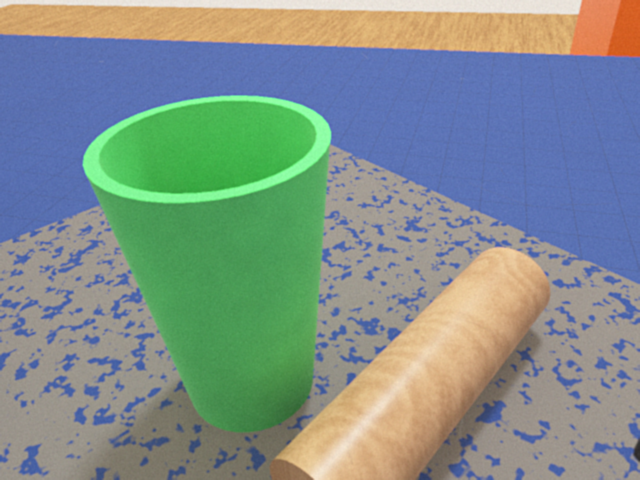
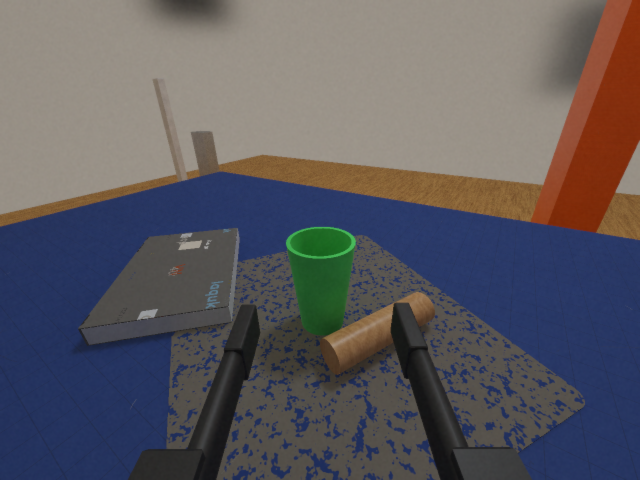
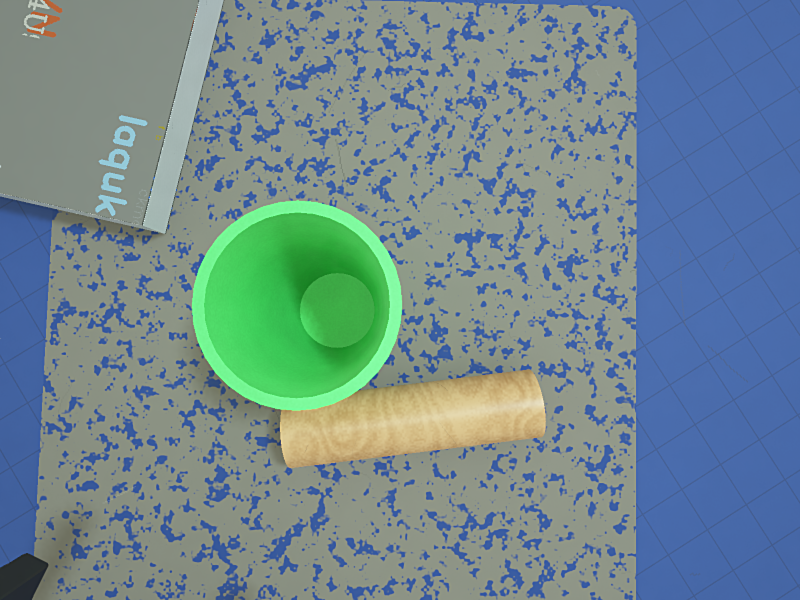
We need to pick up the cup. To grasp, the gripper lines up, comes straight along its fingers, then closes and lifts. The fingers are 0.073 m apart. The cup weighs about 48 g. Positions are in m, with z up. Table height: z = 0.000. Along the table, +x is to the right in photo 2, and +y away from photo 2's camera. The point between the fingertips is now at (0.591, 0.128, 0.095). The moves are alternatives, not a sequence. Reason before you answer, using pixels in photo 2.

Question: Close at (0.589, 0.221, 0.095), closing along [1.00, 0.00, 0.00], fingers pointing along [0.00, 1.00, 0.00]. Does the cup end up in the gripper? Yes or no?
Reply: Open fingertips: (277, 241) and (363, 240)
Their height above the table: 0.095 m
Way in: clear.
The fingers overlap it by 0.022 m from their tips.
Width at the pads: 0.057 m
Once gripped, the pads press on it about 20° from head-on.
Weight: about 48 g
Center of mass: (321, 284)
The pads can hold that.
Answer: Yes

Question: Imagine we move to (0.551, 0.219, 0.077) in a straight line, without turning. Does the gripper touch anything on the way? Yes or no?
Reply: Path of the gripper's tip: (324, 318) to (278, 261)
Height above the table: 0.095 m to 0.077 m
After 0.080 m, a finger hits the cup at (331, 258).
Answer: Yes

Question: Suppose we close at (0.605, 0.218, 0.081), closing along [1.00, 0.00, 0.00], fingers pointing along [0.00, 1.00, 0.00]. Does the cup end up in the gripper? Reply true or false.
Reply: Open fingertips: (297, 257) and (383, 256)
Their height above the table: 0.081 m
Way in: a finger hits the cup at (295, 253).
Answer: false

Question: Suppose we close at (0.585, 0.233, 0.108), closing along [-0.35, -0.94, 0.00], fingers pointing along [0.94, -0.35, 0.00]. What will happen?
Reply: Open fingertips: (298, 239) and (329, 207)
Their height above the table: 0.108 m
Way in: clear.
Between the pads: nothing. They close 0.008 m to the side of it.
Answer: The fingers miss it, and close on air.
